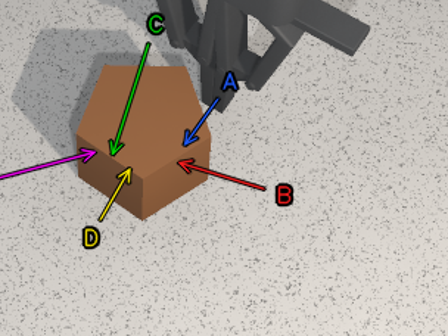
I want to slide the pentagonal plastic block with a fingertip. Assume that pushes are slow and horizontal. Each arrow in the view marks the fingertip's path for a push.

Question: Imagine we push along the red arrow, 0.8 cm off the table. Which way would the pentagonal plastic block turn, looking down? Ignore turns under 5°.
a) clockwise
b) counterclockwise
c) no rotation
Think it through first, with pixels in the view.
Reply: The push goes from (264, 188) to (179, 162).
In the view, it goes mostly left.
The center of mass is at (143, 138). Projected to the push's height, it's at (143, 151).
The push's line passes through the center of mass.
Pushing left, through the center of mass, slides it with almost no turn.
Answer: c
